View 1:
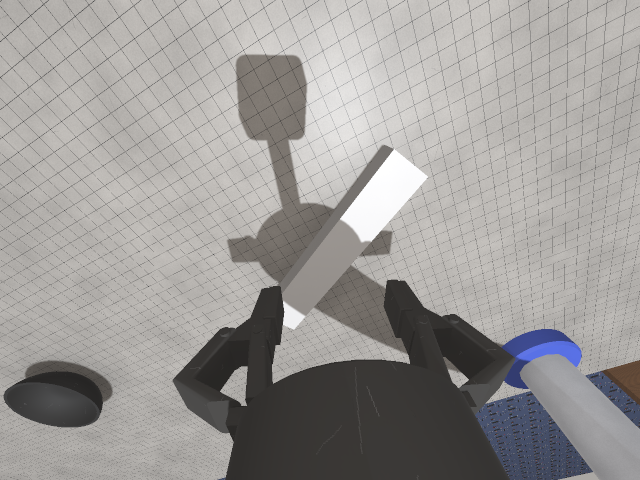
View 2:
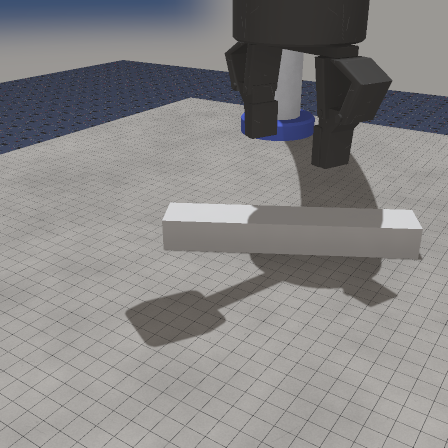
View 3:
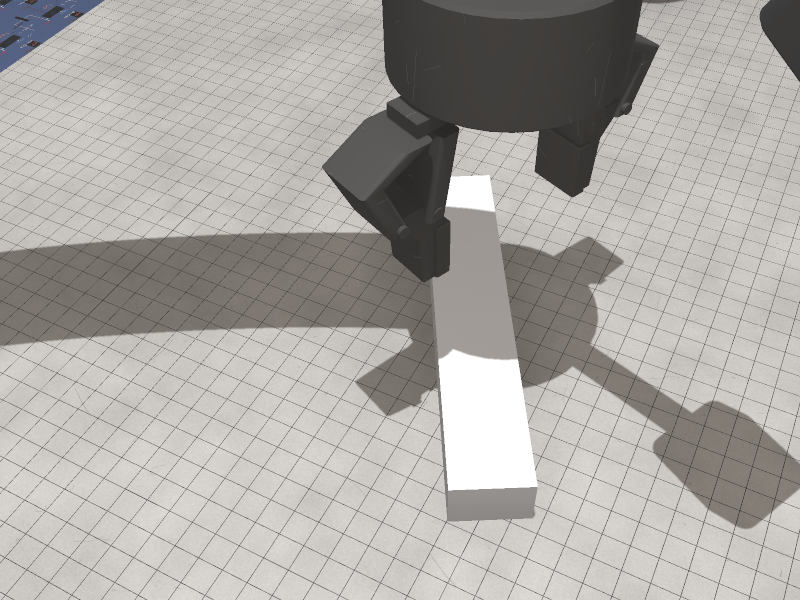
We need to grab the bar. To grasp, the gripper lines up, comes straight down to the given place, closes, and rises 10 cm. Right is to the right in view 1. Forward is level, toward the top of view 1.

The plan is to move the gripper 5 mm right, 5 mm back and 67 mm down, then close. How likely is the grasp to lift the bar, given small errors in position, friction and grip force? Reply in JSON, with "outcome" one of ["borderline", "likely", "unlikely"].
{"outcome": "borderline"}

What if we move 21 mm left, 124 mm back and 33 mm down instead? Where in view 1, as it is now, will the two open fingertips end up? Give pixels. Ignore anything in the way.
[273, 373] and [337, 369]

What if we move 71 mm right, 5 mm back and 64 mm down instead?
[372, 250] and [444, 246]

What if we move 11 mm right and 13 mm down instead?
[301, 285] and [395, 280]

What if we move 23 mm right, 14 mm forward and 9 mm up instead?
[320, 289] and [432, 283]

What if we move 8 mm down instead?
[283, 291] and [381, 285]

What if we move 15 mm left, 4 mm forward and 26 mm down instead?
[264, 270] and [354, 265]

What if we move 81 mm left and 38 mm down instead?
[177, 267] and [262, 262]

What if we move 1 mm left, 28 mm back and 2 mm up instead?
[284, 333] and [379, 328]
